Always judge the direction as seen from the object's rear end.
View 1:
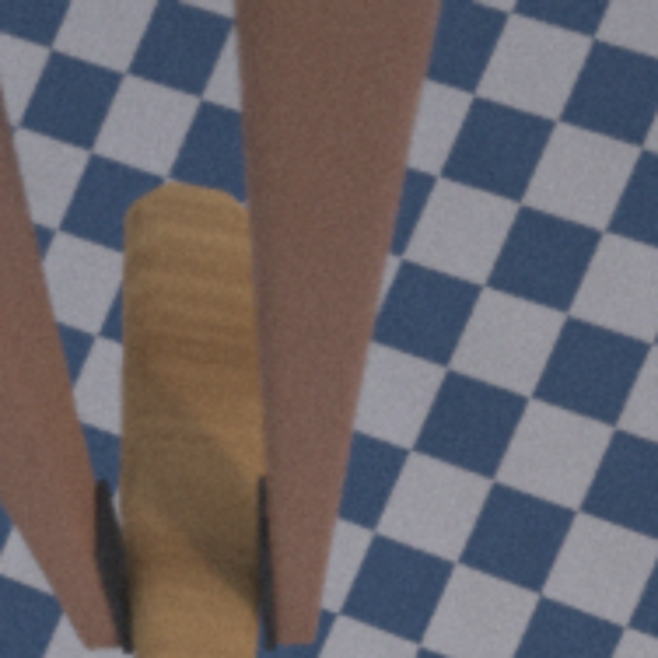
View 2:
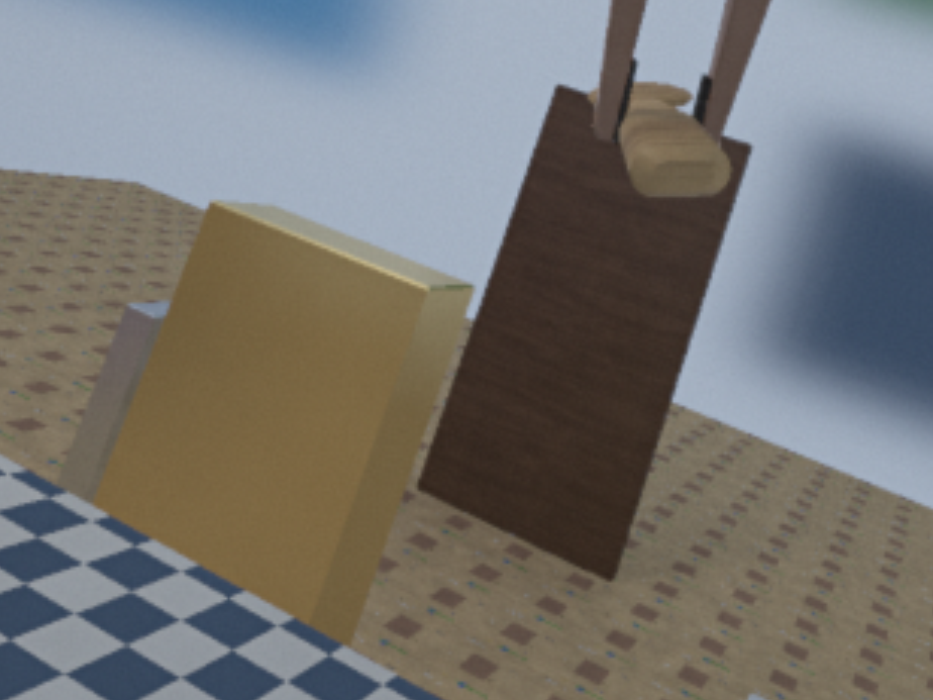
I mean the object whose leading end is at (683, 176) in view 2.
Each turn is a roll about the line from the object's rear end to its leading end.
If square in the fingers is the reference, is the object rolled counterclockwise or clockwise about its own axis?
Clockwise
